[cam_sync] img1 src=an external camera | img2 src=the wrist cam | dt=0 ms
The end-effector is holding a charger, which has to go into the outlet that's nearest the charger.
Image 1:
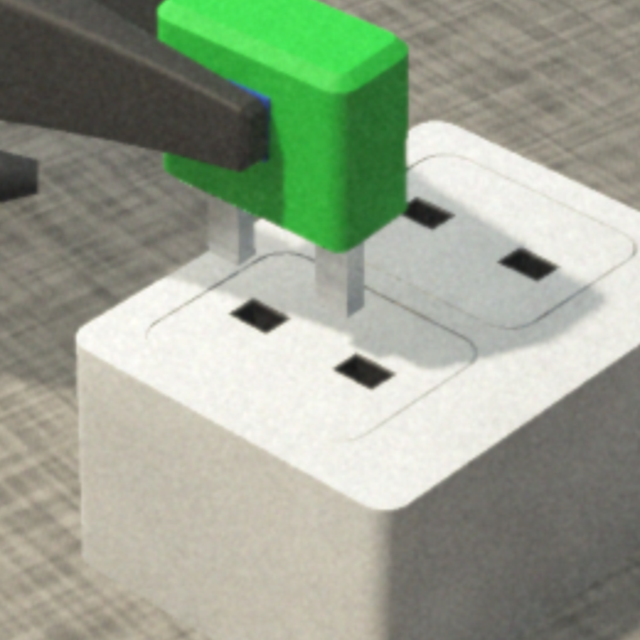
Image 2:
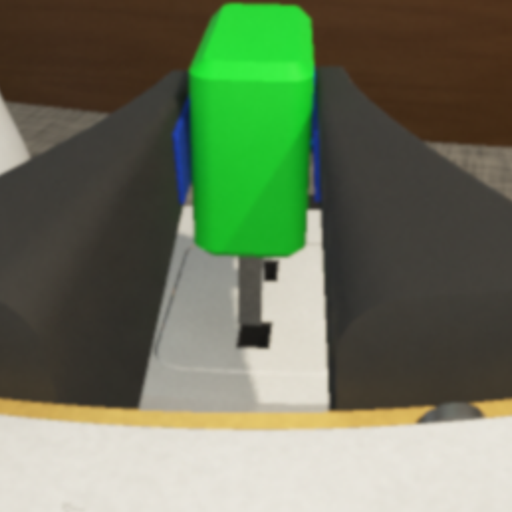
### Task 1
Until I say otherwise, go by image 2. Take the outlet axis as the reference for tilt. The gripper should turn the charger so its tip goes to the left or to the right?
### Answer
So the tip goes to the right.

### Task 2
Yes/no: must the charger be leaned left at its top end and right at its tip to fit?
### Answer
yes

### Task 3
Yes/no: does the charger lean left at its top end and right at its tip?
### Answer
no

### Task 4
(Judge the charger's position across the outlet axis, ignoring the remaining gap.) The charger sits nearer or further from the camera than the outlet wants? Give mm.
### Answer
Nearer, 5.8 mm.

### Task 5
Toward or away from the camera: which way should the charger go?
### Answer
Away from the camera

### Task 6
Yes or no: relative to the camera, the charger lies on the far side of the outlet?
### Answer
No

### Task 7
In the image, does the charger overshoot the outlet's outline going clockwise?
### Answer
No.

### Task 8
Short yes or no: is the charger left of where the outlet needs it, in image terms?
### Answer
Yes

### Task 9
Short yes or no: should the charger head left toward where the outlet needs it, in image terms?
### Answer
No

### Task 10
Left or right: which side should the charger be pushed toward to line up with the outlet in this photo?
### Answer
right
